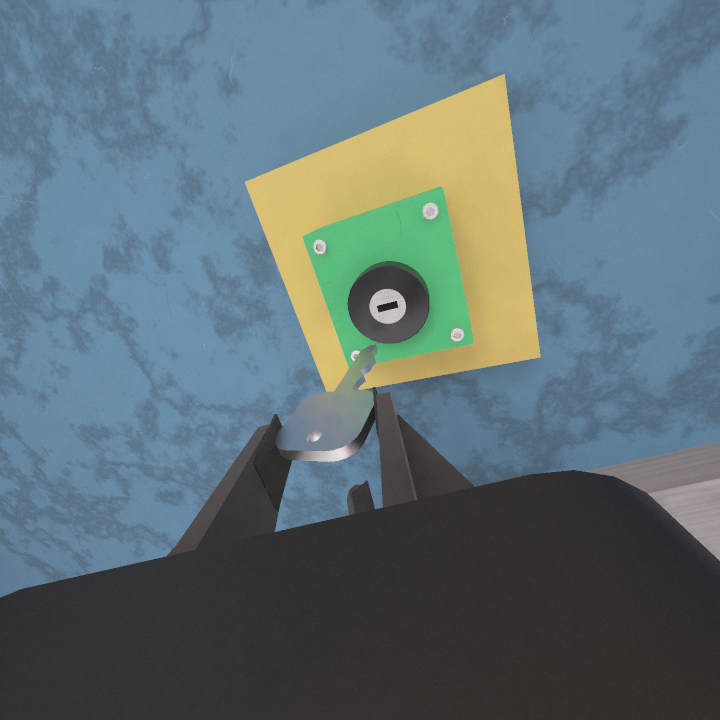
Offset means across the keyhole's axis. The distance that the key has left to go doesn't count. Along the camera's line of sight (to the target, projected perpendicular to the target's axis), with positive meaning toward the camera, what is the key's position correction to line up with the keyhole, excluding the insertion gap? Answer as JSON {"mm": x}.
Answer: {"mm": 12.5}
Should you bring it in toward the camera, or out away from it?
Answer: In toward the camera
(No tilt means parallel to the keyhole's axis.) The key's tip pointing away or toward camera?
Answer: toward
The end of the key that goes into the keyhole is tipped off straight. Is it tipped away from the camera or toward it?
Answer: toward
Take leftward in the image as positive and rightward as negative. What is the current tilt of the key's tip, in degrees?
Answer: -8°
